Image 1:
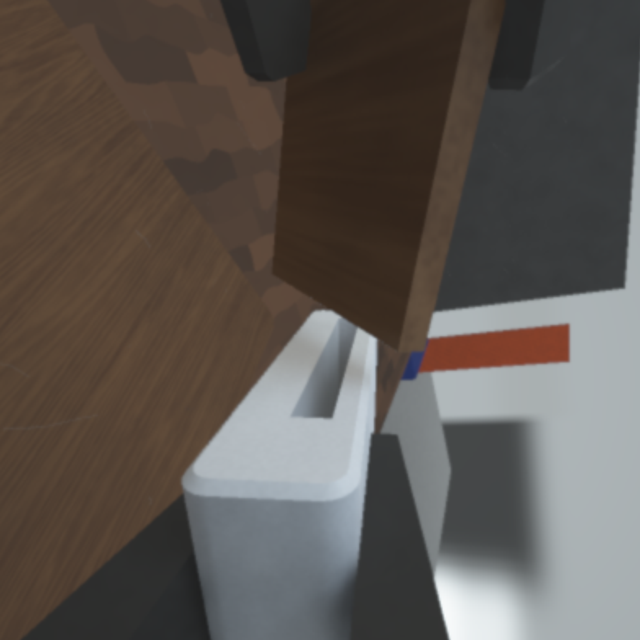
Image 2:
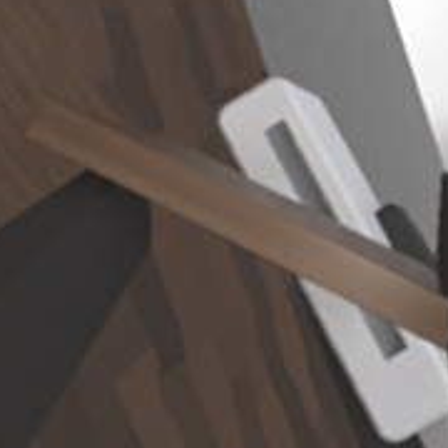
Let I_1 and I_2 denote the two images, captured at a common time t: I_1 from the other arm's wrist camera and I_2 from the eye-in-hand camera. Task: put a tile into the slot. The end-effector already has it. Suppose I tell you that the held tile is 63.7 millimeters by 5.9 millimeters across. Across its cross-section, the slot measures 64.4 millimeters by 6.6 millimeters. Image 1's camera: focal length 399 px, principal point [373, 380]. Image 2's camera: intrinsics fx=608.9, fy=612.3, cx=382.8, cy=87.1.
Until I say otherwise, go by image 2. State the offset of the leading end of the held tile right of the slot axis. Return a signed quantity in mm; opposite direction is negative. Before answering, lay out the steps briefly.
Leading end at [302, 218], slot at [333, 235]
Gap along the axis ≈ 9.6 mm
Pushed straight in, it lands at [312, 215]
Its miss has a component of 20.7 px left
Scale that way ≈ 3.88 px/mm
Offset = 20.7 / 3.88 = 5.3 mm
Answer: -5.3

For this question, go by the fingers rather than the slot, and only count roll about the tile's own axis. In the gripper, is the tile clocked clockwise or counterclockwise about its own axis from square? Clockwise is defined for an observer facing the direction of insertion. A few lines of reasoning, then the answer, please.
Across its leading end, its midline runs from [297, 230] to [308, 207]
Square in the fingers, that would run from [302, 231] to [303, 206]
So it's rolled about 24° clockwise
Answer: Clockwise

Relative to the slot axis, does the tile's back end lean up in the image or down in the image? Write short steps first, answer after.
Leading end at [302, 218]
50 mm back along its center line: [260, 218]
If it were straight, that would be at [220, 242]
The difference has a component of 23.6 px up in the image
At about 6.54 px/mm, that's 23.6 / 6.54 = 3.6 mm
Its back end leans asin(3.6 / 50) = 4° that way, so its leading end points down in the image
Answer: Up

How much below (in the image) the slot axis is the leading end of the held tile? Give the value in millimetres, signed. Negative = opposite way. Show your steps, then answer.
Leading end at [302, 218], slot at [333, 235]
Gap along the axis ≈ 9.6 mm
Pushed straight in, it lands at [312, 215]
Its miss has a component of 19.0 px up in the image
Scale that way ≈ 4.08 px/mm
Offset = 19.0 / 4.08 = 4.7 mm
Answer: -4.7

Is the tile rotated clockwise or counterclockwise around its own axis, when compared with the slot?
Counterclockwise

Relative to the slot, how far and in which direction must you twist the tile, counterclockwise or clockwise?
Twist it 34° clockwise.
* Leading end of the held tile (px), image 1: [329, 303]
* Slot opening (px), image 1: [336, 352]
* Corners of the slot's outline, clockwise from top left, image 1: [338, 318], [360, 319], [332, 418], [289, 417]
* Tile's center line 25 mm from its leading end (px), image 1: [345, 187]
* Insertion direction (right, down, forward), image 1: [-0.03, 0.92, 0.38]
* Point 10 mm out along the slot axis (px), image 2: [324, 239]
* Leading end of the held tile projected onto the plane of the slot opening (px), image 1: [330, 343]

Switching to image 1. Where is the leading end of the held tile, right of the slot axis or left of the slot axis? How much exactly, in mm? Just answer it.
1.4 mm left

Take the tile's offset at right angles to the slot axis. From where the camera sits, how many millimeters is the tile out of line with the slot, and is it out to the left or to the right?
1.4 mm, to the left
